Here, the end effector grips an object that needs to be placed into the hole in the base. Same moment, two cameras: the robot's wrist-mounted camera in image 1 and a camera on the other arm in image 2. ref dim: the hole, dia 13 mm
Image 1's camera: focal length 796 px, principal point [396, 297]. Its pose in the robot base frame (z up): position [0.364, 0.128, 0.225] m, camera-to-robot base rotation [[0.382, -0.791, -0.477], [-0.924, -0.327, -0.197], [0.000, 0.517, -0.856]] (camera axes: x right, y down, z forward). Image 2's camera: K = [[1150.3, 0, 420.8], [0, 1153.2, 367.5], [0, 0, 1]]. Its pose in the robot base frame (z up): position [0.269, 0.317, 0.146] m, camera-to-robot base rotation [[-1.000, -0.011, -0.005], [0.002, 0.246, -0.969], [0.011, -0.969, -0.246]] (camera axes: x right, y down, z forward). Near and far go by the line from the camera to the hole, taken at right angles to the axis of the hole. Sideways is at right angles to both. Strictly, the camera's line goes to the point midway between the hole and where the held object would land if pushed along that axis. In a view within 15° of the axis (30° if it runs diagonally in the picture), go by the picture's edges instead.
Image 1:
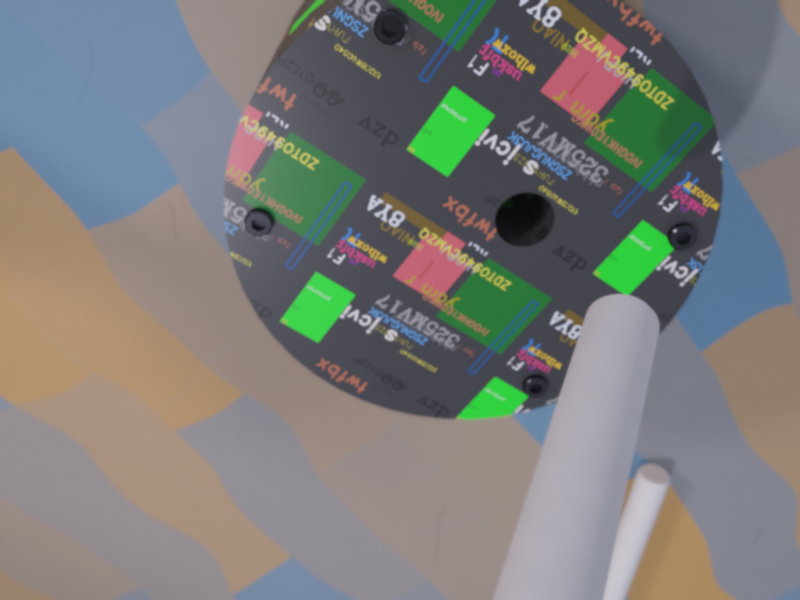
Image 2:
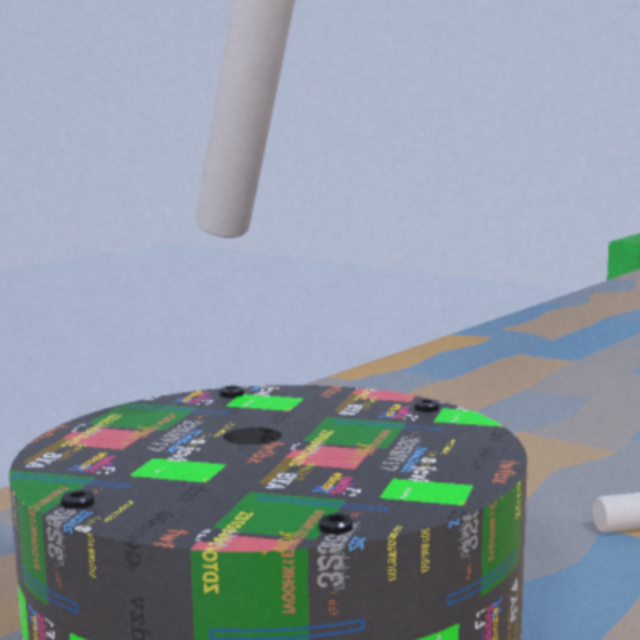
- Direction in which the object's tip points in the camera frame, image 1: [0.37, -0.57, 0.73]
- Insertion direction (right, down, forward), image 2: [-0.01, 0.97, 0.25]
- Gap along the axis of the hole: 45 mm
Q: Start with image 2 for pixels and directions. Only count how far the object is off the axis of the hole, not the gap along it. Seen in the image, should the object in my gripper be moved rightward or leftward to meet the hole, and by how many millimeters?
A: Rightward, 5 mm
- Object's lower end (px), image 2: [221, 226]
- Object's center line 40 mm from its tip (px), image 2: [254, 49]
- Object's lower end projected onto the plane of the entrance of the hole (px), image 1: [571, 206]
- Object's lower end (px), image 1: [622, 320]
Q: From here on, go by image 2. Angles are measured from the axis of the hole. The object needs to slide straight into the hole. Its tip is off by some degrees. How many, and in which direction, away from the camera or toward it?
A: 20 degrees, away from the camera.
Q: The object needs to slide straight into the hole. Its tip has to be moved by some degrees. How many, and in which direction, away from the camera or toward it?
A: 20 degrees, toward the camera.
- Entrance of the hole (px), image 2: [252, 436]
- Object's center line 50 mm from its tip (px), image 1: [556, 568]
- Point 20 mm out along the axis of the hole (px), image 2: [250, 347]
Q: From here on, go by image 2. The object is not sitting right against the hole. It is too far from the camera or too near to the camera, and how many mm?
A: Too far from the camera, by 9 mm.
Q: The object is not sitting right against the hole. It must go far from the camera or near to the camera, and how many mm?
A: Near to the camera, by 9 mm.
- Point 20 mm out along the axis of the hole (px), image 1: [538, 264]
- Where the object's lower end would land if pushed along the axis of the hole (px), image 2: [227, 425]
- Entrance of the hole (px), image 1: [524, 220]
